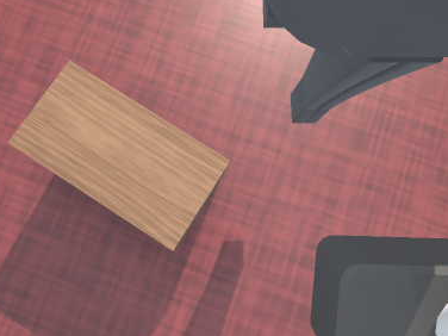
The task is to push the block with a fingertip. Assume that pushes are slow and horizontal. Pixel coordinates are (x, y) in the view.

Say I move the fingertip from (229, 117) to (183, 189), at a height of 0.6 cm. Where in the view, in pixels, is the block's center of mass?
(130, 165)

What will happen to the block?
It slides, and turns clockwise by about 30° (seen from above).
